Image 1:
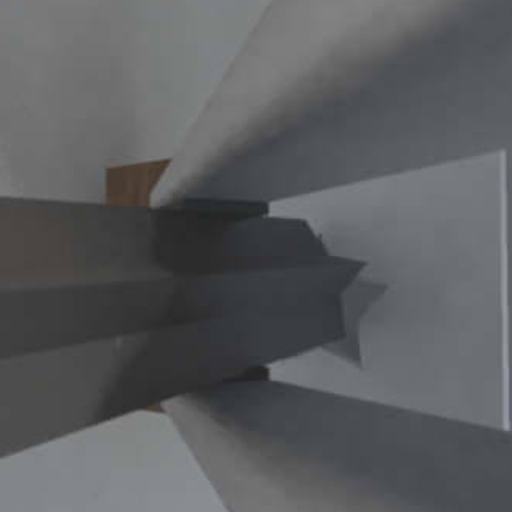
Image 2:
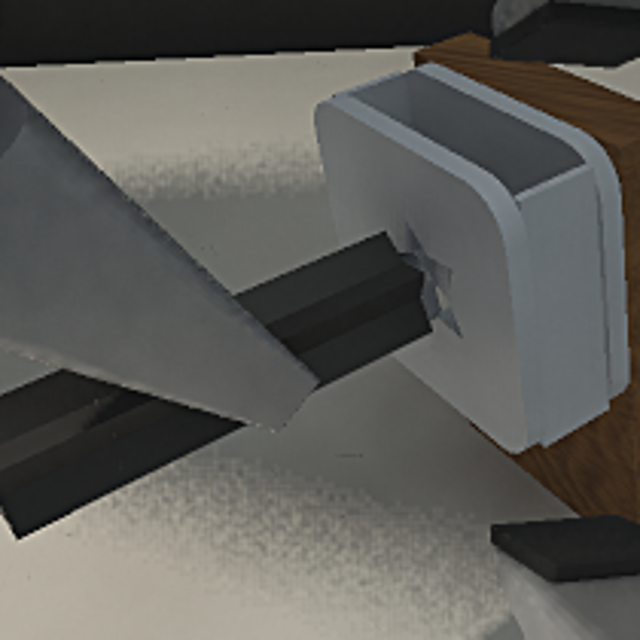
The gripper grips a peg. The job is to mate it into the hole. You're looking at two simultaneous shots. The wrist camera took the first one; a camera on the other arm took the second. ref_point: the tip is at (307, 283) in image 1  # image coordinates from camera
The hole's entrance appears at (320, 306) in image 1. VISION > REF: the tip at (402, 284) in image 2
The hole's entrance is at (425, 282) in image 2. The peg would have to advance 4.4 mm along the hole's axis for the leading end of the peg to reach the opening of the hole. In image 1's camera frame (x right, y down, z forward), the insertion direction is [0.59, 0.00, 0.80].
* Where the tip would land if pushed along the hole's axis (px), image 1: (314, 283)
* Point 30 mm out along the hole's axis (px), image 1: (266, 311)
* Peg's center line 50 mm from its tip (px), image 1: (209, 297)
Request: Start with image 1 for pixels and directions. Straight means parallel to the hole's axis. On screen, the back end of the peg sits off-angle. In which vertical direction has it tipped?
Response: Down
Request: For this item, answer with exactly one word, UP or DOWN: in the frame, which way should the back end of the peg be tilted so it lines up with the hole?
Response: UP
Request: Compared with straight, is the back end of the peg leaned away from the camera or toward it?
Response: Toward the camera
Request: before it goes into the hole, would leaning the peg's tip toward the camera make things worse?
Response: no
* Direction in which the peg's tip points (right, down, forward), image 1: [0.56, -0.05, 0.83]
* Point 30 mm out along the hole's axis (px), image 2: (334, 325)
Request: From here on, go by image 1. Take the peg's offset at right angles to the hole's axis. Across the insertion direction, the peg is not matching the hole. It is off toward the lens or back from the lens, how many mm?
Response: Back from the lens, 1.3 mm.
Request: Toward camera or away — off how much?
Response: 1.3 mm away from the camera.
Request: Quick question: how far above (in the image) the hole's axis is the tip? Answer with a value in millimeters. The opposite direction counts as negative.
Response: 6.2
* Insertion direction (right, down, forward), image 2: [0.79, -0.39, 0.48]
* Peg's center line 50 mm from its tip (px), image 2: (247, 356)
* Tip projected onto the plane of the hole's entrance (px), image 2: (415, 278)
